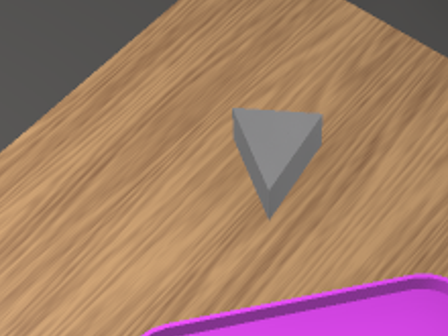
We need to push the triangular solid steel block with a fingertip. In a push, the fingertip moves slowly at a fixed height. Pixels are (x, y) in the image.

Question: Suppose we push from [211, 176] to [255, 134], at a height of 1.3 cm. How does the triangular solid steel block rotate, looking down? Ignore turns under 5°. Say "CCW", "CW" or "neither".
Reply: CW
